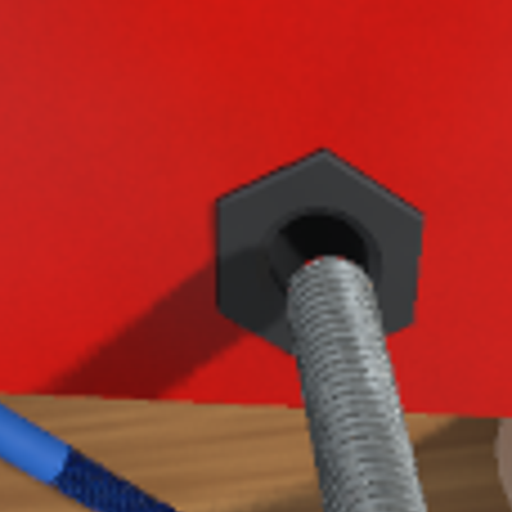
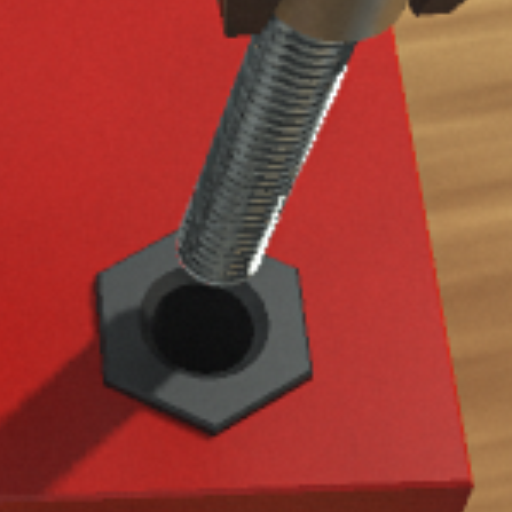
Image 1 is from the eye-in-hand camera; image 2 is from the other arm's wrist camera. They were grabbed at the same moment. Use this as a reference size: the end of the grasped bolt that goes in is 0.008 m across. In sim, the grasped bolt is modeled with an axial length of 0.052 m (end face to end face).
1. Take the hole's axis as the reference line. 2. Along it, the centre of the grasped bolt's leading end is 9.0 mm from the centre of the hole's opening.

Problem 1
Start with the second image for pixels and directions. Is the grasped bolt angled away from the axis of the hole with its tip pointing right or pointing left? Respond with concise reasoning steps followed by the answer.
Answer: Tip at (217, 250)
30 mm back along its center line: (290, 73)
If it were straight, that would be at (260, 54)
The difference has a component of 33.0 px right
At about 12.48 px/mm, that's 33.0 / 12.48 = 2.6 mm
Its tail end leans asin(2.6 / 30) = 5° that way, so its tip points left
Answer: left
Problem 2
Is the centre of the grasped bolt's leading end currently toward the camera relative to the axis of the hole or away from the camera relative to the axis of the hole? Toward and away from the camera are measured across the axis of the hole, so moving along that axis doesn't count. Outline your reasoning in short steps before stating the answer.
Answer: The second image: tip at (217, 250), hole at (204, 321)
The first image: tip at (329, 294), hole at (319, 267)
Let g be the gap along the axis, d the offset away from the second image's camera, and s the offset to the right in the second image
s ≈ -0.2 mm
In the second image it looks 6.4 mm out along the axis: 0.51 g + 0.86 d = 6.4
In the first image it looks 2.3 mm out along the axis: 0.46 g - 0.81 d + 0.36 s = 2.3
Solving: g = 8.9 mm, d = 2.1 mm
Answer: away
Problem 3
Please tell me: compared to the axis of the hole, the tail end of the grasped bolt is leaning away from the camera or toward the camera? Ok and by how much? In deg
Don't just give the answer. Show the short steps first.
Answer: Tip at (217, 250)
30 mm back along its center line: (290, 73)
If it were straight, that would be at (260, 54)
The difference has a component of 10.5 px toward the camera
At about 10.02 px/mm, that's 10.5 / 10.02 = 1.0 mm
Its tail end leans asin(1.0 / 30) = 2° that way, so its tip points away from the camera
Answer: 2° toward
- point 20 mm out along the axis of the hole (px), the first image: (329, 380)
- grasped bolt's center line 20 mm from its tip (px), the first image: (357, 429)
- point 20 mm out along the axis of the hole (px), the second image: (230, 203)
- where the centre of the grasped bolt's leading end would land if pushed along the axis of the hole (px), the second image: (206, 301)
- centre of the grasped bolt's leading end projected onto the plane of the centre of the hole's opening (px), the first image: (324, 247)
